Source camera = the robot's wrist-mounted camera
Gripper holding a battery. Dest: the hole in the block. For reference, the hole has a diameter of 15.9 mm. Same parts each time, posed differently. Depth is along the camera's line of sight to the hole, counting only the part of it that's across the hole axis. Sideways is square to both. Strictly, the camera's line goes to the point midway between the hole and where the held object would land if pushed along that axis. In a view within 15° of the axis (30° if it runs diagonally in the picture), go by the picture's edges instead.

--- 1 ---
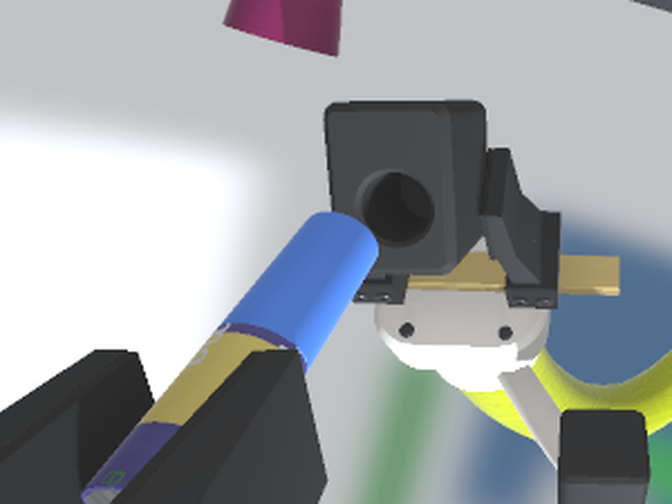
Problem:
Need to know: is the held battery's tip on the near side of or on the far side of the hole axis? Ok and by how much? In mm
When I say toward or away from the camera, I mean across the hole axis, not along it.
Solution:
far side, 4 mm

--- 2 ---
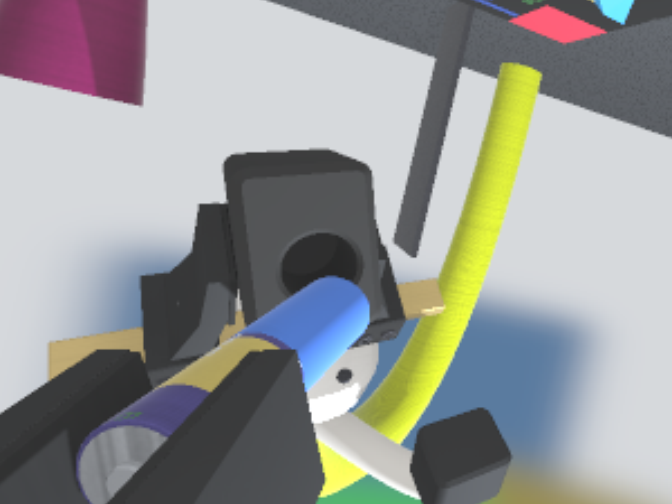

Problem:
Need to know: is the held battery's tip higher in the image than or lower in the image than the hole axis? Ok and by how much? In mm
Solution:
lower, 5 mm

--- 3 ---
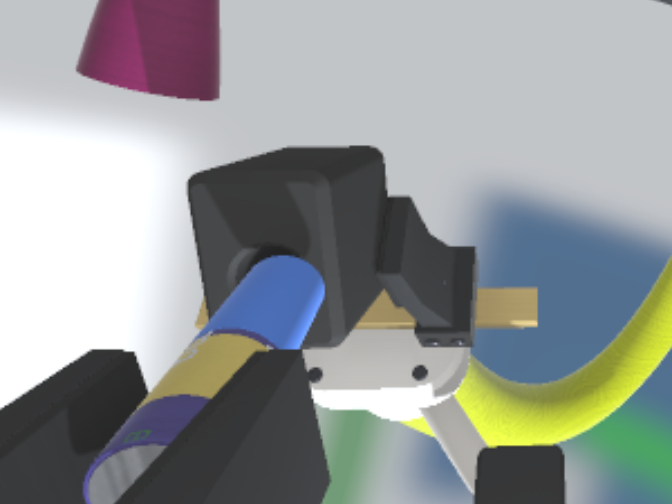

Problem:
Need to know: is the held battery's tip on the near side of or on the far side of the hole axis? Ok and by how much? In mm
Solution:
near side, 5 mm

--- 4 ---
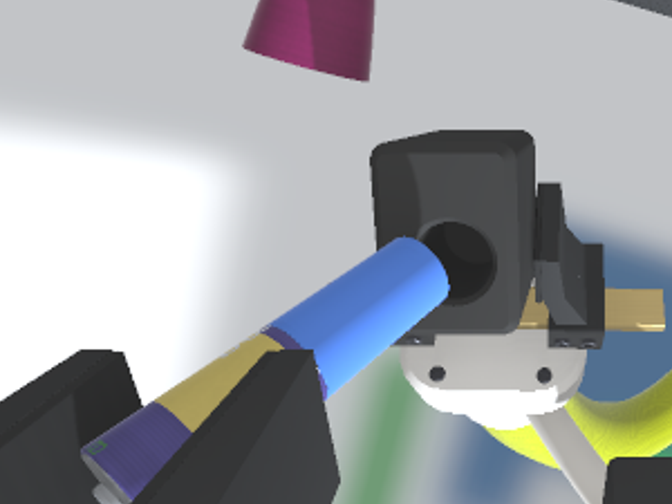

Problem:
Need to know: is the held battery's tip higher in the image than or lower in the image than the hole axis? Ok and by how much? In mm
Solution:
0 mm
